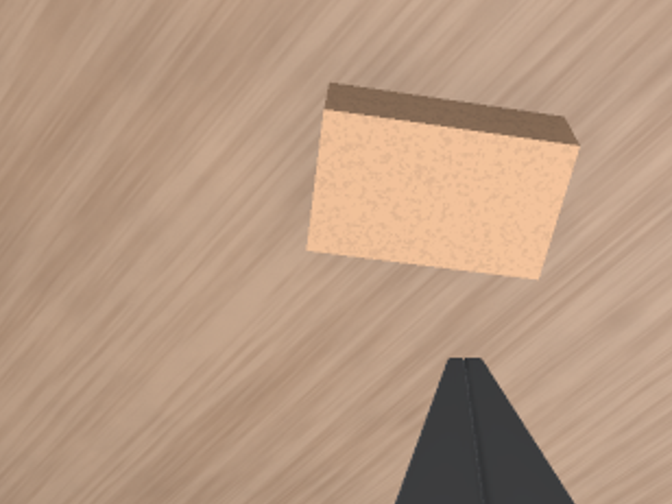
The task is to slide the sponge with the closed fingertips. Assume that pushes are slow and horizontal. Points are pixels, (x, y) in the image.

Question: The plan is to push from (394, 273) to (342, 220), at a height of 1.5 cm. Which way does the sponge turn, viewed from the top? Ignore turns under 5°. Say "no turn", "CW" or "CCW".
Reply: CW
